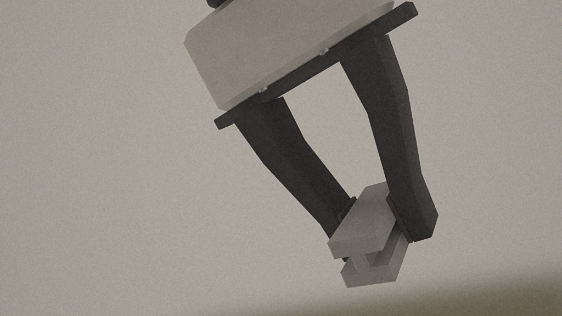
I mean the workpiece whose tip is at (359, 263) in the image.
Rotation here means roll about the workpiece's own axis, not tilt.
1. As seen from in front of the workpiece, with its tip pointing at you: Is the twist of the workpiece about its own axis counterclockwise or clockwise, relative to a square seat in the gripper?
Clockwise
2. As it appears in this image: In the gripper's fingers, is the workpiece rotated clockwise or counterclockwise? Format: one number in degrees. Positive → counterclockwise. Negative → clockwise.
-6
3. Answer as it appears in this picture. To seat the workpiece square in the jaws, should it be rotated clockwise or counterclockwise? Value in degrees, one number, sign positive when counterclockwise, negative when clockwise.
6
